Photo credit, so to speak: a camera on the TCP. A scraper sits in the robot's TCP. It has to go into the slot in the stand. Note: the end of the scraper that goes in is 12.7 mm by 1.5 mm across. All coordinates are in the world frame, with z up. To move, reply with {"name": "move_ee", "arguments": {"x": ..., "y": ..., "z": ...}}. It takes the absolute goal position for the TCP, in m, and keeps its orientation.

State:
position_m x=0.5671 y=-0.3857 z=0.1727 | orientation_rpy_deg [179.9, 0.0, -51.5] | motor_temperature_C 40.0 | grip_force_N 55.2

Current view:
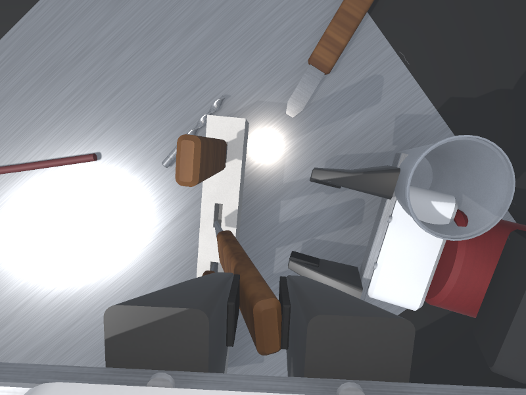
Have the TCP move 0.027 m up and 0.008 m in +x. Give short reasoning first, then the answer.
Now at x=0.5671 y=-0.3857 z=0.1727
Move by x=0.0080 y=0.0000 z=0.0270
x: 0.5671 + 0.0080 = 0.5751
y: -0.3857 + 0.0000 = -0.3857
z: 0.1727 + 0.0270 = 0.1997
=> {"name": "move_ee", "arguments": {"x": 0.5751, "y": -0.3857, "z": 0.1997}}
